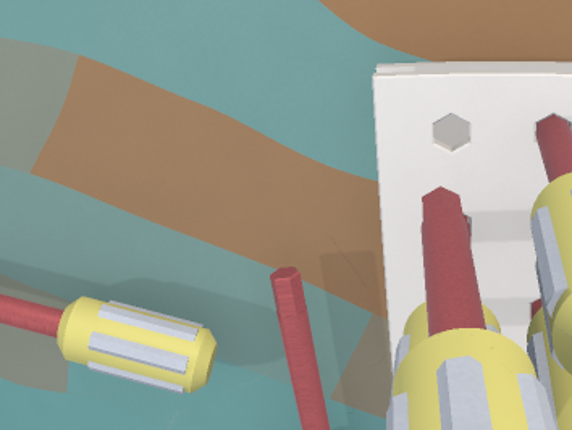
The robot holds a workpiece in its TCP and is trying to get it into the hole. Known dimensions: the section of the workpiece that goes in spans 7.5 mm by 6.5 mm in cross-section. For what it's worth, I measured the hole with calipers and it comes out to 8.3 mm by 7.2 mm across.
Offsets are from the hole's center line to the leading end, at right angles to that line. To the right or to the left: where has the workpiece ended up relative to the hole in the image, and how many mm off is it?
To the left, 1 mm

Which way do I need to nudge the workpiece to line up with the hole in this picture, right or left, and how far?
Right, 1 mm

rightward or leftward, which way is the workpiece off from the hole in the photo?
leftward

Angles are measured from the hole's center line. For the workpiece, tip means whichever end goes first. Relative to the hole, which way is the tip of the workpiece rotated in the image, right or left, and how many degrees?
Left, 3.9 degrees

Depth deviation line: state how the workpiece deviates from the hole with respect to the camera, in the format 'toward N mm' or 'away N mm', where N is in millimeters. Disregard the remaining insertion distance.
away 3 mm
